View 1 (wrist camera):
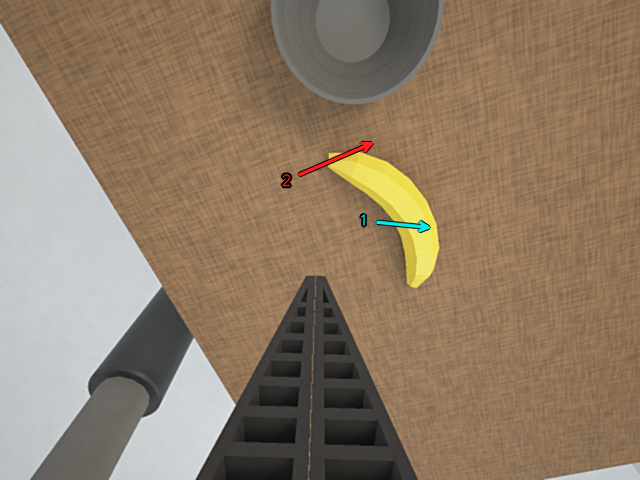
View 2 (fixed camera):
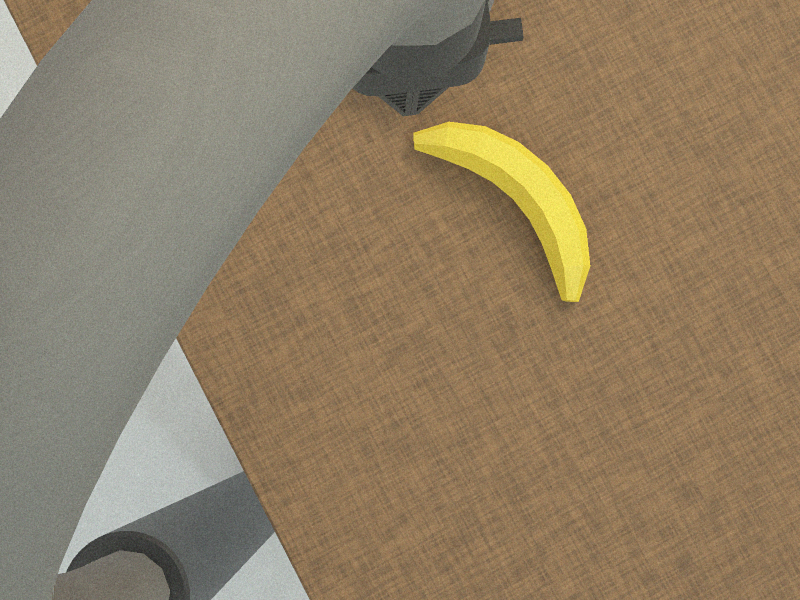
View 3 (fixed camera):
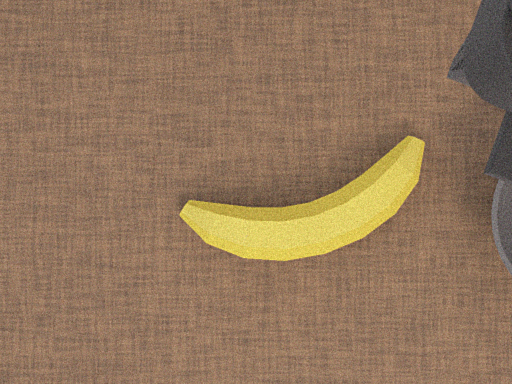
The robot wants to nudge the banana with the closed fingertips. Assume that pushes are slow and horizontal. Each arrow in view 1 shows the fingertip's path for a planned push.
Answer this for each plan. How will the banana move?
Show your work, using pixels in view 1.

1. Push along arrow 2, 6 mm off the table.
Center of mass: (401, 215)
Path: (299, 174) to (370, 143)
Looking along the push, its line passes 73 mm left of the center of mass.
Pushing on the left turns it clockwise.
Answer: It slides, and turns clockwise by about 20° (seen from above).
